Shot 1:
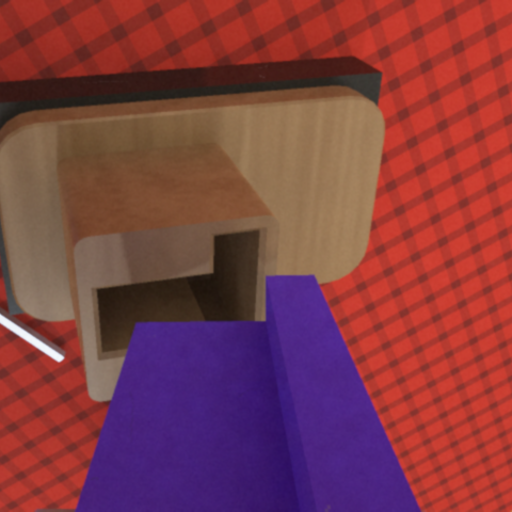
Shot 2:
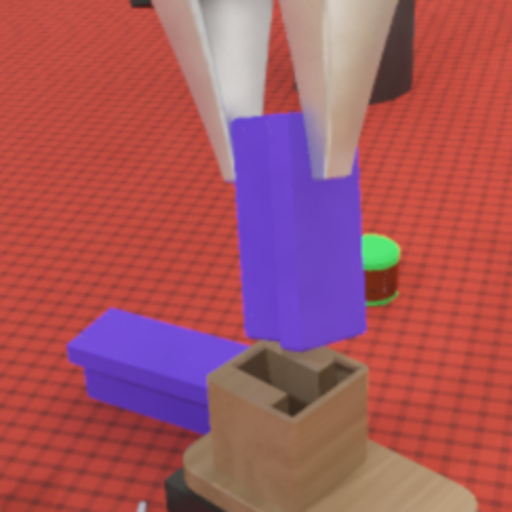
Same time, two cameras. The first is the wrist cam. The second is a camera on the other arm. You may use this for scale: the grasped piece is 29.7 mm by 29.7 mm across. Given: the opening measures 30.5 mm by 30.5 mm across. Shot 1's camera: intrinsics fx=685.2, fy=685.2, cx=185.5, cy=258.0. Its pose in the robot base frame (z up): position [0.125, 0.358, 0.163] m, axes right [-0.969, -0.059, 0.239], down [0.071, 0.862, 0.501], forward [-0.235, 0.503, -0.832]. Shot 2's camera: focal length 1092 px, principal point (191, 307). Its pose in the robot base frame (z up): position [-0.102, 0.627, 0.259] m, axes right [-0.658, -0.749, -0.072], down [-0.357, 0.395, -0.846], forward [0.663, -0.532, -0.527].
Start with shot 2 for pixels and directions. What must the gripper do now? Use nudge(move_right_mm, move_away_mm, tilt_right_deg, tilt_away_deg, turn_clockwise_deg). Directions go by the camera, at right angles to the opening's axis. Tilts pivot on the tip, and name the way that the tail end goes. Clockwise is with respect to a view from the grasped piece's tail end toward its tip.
nudge(-3.3, 2.9, 2, -22, 0)
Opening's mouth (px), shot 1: (180, 312)
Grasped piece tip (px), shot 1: (224, 356)
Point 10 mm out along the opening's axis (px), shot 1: (193, 345)
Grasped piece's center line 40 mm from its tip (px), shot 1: (227, 497)
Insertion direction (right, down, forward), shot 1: [-0.24, -0.50, 0.83]
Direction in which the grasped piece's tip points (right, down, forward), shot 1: [0.05, -0.27, 0.96]
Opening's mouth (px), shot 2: (287, 372)
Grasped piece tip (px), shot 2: (296, 339)
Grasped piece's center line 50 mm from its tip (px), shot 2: (287, 172)
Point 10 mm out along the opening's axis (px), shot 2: (286, 345)
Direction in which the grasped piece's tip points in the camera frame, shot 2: [0.07, 0.98, 0.16]
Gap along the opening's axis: 14 mm
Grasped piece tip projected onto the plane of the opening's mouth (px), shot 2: (297, 377)
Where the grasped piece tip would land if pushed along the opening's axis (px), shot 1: (203, 309)

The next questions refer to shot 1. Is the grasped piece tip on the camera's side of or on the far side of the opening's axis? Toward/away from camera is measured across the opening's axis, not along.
Far side
